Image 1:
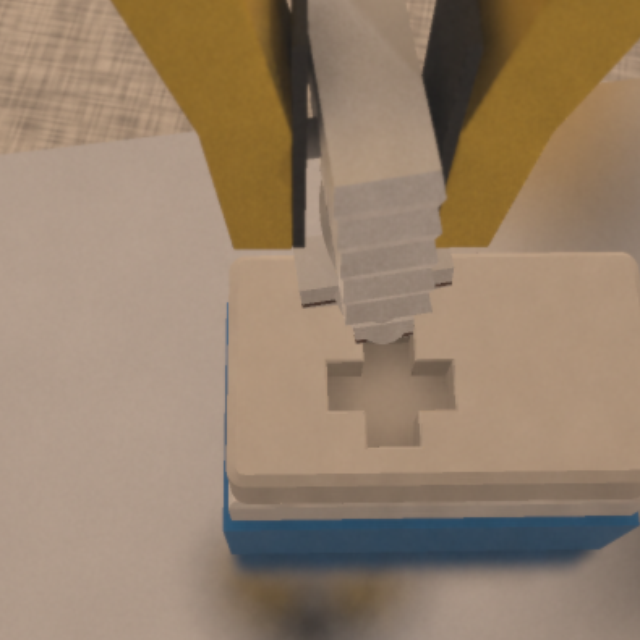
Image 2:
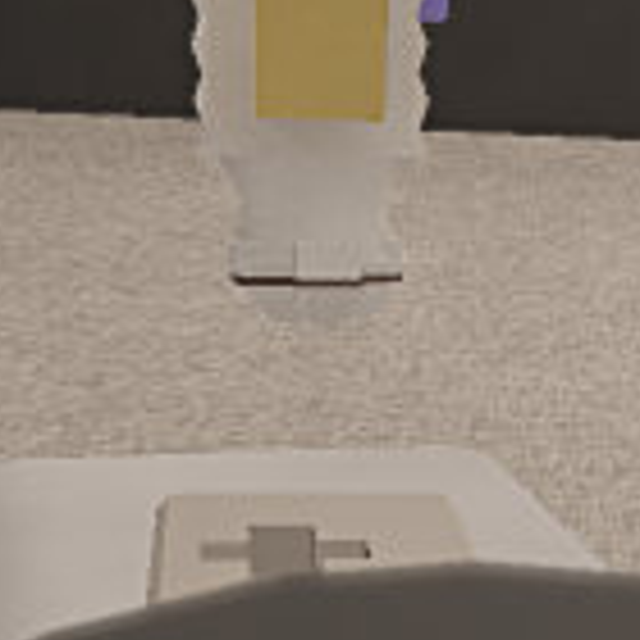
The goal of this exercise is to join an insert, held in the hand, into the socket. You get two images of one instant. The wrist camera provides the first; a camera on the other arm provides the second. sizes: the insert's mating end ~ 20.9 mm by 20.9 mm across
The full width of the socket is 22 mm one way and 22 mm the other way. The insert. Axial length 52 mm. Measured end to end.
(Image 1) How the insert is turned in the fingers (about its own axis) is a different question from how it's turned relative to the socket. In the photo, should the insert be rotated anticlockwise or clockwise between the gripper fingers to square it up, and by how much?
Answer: It should be rotated 6.6° clockwise between the fingers.
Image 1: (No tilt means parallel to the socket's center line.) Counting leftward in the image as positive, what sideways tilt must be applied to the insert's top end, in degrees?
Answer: -4.6°
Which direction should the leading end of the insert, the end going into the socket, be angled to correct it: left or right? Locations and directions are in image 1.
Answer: left
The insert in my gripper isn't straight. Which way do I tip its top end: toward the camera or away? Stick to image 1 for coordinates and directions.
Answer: Away from the camera.
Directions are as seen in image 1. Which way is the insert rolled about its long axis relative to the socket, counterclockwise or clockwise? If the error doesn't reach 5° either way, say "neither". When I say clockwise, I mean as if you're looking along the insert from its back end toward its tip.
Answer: Counterclockwise
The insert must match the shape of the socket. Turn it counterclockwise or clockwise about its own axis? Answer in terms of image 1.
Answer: Clockwise
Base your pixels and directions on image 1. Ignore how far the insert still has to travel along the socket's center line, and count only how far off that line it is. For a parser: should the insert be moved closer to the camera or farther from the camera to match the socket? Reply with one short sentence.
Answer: It should be moved closer to the camera.
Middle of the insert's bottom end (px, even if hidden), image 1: (372, 284)
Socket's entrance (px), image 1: (390, 385)
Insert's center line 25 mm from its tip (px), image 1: (370, 200)
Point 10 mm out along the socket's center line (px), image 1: (396, 364)
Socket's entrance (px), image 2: (283, 548)
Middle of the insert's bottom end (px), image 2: (318, 319)
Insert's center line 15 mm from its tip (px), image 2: (314, 202)
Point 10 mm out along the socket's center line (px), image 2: (282, 476)
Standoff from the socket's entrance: 29.8 mm
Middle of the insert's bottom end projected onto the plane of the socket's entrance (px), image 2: (318, 536)
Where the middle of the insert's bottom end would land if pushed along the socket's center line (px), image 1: (359, 359)
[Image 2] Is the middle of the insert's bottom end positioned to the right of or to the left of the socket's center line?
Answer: Right
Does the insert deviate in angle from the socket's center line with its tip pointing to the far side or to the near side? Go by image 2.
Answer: Near side
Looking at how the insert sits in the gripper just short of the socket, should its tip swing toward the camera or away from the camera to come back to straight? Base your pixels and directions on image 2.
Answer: Its tip should swing 5.1° away from the camera.
